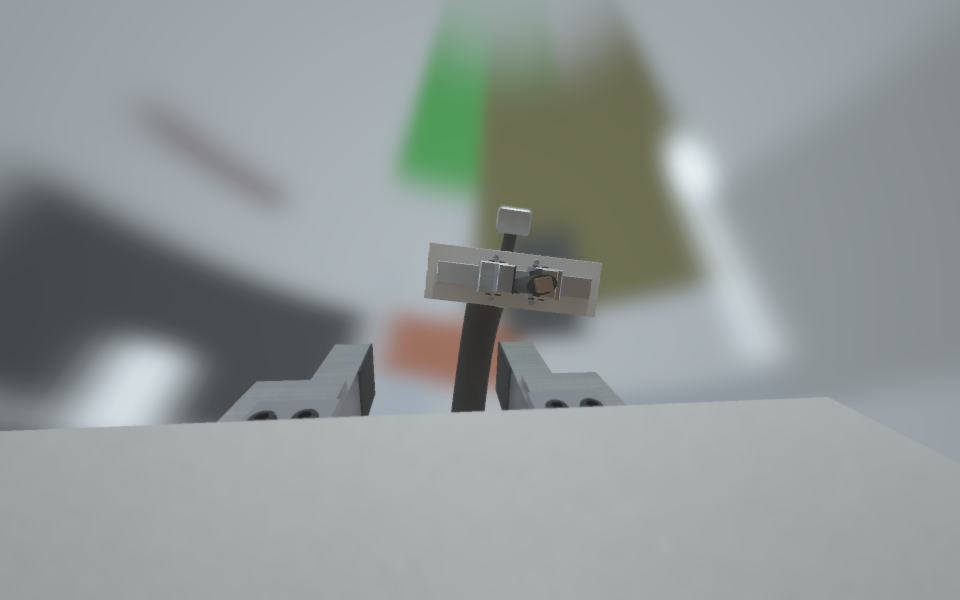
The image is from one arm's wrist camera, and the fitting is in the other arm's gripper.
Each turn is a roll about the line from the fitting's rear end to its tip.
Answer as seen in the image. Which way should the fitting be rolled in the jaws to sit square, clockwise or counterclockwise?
clockwise
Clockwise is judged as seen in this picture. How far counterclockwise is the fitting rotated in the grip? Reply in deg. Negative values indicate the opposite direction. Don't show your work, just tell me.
17
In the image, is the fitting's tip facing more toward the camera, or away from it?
toward
